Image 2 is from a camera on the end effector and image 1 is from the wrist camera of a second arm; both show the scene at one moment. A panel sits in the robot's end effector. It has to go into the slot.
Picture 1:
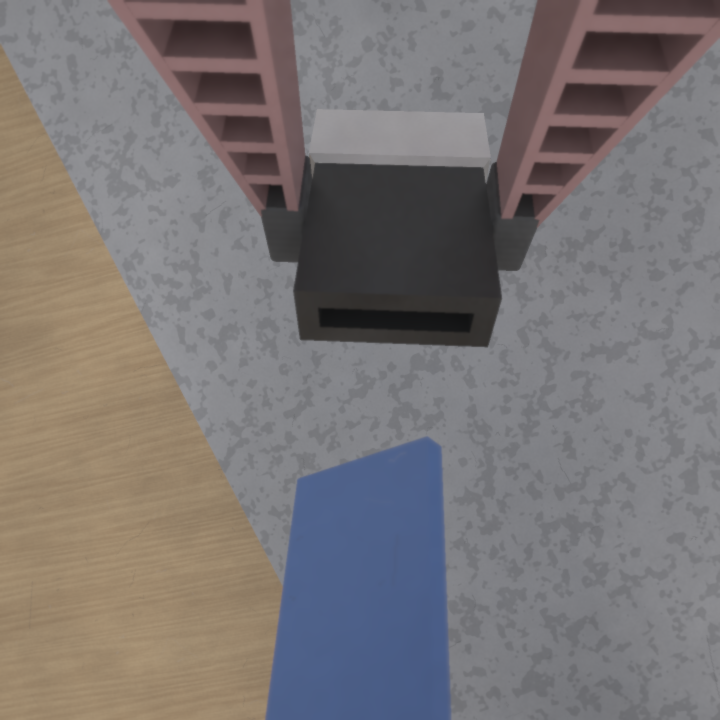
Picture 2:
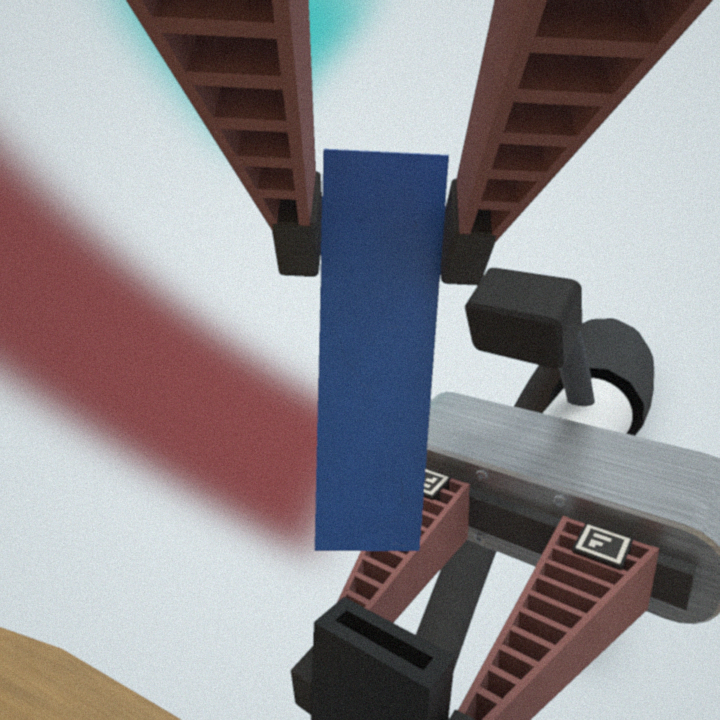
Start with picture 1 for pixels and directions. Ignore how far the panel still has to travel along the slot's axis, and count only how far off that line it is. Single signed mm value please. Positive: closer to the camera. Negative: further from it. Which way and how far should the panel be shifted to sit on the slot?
3.6

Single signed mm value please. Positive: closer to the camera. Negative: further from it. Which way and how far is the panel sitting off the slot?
-3.6

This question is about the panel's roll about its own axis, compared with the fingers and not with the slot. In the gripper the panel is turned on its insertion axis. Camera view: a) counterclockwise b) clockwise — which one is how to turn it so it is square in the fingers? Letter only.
b

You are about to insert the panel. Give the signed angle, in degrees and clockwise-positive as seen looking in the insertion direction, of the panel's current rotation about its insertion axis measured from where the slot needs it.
-39°

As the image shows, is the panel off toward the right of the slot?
No
